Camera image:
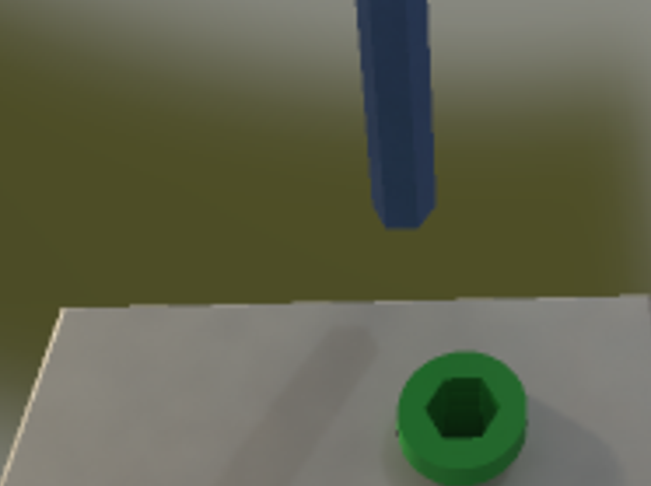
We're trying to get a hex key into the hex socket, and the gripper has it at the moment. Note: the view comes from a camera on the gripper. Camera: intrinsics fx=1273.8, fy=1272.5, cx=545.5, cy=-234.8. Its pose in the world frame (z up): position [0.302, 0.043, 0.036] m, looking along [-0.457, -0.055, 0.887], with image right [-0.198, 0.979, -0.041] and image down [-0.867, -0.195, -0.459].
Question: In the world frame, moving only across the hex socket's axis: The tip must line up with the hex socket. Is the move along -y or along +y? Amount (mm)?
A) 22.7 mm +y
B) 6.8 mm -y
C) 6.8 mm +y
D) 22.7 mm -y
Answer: C
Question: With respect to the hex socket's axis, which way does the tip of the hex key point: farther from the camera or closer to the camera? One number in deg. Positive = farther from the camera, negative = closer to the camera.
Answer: 5
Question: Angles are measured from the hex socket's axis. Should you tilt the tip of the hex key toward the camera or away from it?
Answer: toward
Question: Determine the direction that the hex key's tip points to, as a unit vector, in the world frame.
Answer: [-0.97, -0.21, 0.09]
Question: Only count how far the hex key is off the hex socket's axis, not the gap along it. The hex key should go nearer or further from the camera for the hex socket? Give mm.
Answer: Nearer, 20.5 mm.
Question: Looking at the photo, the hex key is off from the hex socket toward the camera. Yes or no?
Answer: No
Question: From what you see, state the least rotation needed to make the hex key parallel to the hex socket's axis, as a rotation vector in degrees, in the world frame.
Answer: [1, -5, 0]
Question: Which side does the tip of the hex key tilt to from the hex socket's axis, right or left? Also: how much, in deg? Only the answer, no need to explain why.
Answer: 0 degrees
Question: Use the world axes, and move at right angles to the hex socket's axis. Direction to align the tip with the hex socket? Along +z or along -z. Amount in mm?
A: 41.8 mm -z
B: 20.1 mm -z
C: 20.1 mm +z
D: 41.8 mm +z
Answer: B
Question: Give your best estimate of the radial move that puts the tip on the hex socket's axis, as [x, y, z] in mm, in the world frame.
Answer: [-1.5, 6.8, -20.1]
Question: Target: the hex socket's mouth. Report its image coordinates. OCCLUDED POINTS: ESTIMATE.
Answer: (462, 407)
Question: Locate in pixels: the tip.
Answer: (404, 207)
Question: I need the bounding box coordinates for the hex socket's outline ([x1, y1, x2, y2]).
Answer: [426, 377, 498, 438]
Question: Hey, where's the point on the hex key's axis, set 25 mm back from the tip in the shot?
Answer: (394, 51)
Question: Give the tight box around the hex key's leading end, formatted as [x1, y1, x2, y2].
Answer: [378, 188, 430, 228]
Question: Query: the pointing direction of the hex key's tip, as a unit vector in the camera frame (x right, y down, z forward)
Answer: [-0.02, 0.84, 0.54]
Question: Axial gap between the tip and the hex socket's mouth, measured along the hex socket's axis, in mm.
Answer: 7.5 mm
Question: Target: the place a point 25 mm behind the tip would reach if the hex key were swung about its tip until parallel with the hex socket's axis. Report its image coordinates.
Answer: (396, 36)
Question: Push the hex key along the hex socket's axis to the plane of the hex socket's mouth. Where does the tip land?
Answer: (406, 254)
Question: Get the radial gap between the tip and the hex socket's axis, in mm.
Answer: 21.3 mm
